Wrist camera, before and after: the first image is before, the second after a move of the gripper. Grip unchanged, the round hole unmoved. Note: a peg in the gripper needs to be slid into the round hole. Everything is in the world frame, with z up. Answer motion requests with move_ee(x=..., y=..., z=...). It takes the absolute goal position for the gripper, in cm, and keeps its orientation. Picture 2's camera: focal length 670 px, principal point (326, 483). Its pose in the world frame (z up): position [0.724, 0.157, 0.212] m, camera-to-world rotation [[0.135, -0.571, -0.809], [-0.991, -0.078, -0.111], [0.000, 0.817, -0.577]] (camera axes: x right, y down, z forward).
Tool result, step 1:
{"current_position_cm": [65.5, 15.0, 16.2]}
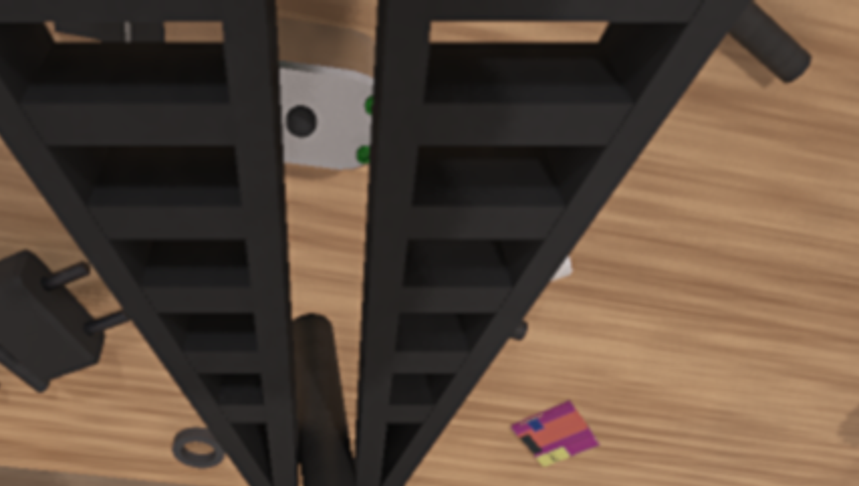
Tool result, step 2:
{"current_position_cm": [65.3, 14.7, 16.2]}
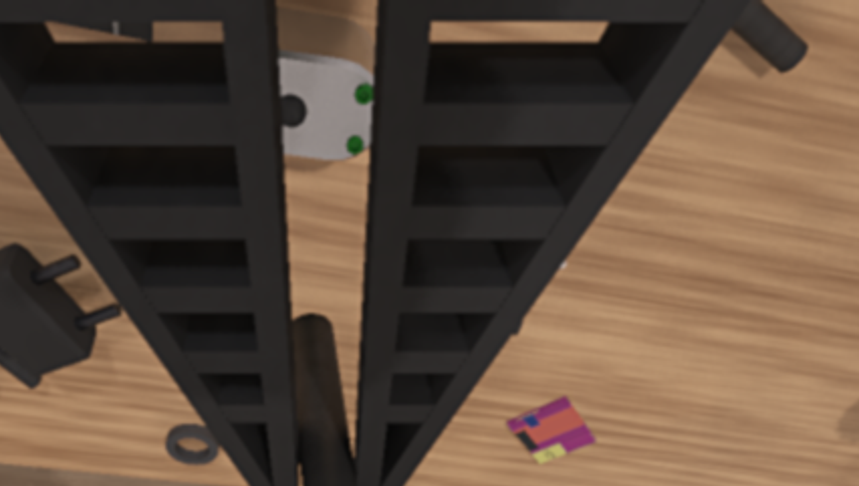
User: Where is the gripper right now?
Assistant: [65.3, 14.7, 16.2]
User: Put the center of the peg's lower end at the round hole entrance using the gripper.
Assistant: move_ee(x=64.7, y=15.2, z=8.7)
